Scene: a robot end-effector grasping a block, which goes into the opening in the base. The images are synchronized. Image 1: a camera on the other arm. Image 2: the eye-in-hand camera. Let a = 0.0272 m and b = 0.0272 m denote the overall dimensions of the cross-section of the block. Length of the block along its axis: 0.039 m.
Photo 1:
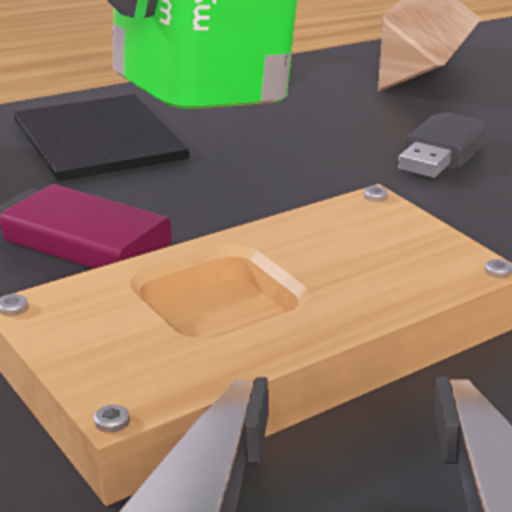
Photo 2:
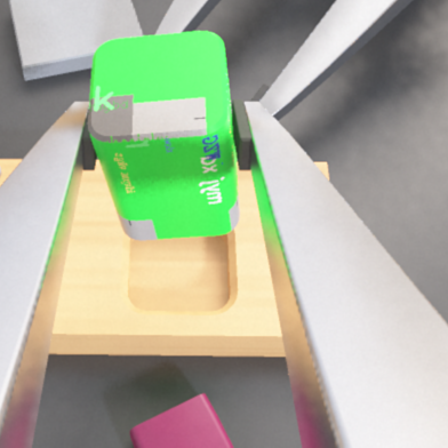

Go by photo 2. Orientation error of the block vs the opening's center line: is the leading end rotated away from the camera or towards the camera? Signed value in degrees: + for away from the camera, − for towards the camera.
0

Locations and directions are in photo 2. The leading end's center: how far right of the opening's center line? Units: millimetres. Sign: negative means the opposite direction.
0

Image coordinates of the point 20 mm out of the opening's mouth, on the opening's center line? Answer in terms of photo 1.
(215, 204)

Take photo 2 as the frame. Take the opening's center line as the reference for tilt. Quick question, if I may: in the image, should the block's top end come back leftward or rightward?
It should come back 7° rightward.

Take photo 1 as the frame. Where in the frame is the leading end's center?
(199, 84)

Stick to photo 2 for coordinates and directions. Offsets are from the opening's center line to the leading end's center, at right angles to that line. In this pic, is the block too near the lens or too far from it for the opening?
Too near

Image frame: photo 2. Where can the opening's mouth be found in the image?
(179, 260)

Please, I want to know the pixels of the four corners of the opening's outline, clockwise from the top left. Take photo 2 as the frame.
(130, 216), (227, 217), (231, 308), (126, 307)

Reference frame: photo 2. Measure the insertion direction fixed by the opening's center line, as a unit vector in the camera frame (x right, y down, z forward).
[0.00, 0.63, 0.77]

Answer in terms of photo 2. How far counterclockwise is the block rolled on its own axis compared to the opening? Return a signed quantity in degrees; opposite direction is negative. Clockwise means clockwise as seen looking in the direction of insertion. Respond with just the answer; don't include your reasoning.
1

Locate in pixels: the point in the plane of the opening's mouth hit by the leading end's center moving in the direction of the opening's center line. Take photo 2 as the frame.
(178, 276)

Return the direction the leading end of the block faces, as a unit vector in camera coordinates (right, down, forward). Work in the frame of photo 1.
[-0.15, 0.84, 0.53]

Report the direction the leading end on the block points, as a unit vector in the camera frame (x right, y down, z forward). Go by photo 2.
[0.13, 0.63, 0.77]

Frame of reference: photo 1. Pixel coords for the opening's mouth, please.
(219, 287)

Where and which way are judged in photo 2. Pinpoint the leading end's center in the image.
(180, 188)

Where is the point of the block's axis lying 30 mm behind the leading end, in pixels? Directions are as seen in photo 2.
(162, 109)

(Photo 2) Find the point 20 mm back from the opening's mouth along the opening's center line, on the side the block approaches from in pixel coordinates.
(179, 223)

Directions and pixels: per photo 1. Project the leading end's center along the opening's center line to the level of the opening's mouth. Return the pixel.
(208, 278)

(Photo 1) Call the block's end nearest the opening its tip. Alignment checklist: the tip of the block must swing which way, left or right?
right

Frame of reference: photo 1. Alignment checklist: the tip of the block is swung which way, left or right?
left
